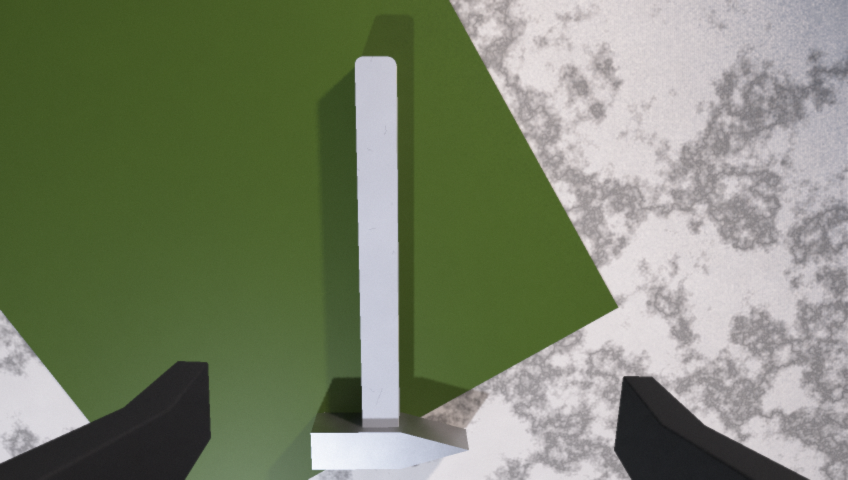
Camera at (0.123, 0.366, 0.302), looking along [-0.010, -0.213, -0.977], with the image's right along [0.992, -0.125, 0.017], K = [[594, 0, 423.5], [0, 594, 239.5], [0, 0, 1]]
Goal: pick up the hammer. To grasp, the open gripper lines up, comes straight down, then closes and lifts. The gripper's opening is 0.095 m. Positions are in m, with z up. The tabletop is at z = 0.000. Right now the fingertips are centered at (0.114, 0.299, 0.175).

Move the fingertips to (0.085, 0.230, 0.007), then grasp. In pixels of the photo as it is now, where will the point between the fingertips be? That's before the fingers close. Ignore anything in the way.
(375, 377)

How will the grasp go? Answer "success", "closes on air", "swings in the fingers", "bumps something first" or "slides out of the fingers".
success
